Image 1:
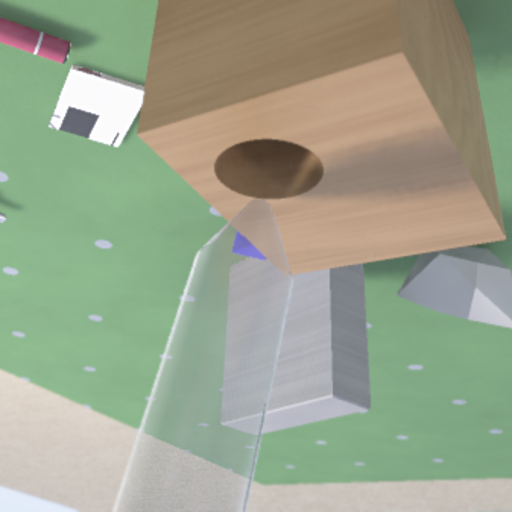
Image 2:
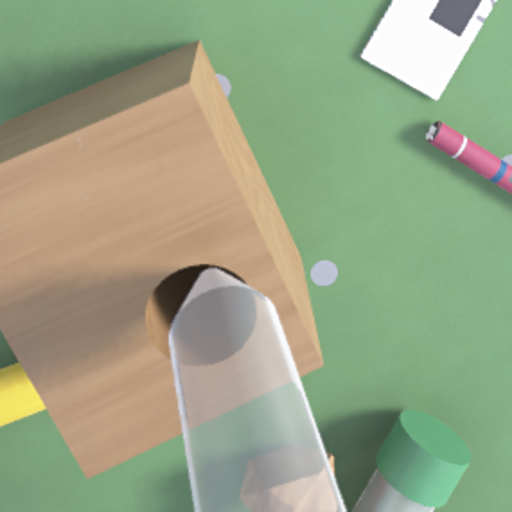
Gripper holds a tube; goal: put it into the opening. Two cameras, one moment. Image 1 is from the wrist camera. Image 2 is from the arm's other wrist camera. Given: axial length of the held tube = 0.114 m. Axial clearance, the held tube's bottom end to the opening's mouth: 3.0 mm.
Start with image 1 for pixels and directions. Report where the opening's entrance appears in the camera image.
(268, 170)

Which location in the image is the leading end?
(260, 206)

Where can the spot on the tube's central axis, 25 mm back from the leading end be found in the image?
(233, 307)

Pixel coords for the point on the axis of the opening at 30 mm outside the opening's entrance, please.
(263, 312)

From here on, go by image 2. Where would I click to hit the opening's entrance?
(201, 315)

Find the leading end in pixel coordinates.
(211, 278)

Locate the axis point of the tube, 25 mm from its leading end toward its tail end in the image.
(231, 361)

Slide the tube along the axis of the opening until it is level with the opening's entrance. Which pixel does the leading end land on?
(211, 272)

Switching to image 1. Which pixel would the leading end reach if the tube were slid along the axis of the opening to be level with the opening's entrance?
(261, 194)

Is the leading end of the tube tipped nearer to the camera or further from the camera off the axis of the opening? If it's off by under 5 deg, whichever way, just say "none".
Further

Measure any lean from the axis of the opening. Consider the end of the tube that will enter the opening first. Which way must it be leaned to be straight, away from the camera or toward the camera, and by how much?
Toward the camera, 10°

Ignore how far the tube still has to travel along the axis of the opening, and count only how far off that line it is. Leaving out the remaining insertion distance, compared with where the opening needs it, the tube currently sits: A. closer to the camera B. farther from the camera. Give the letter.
B

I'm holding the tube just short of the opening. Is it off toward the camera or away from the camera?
It's off away from the camera.

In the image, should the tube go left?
No

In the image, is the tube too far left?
Yes
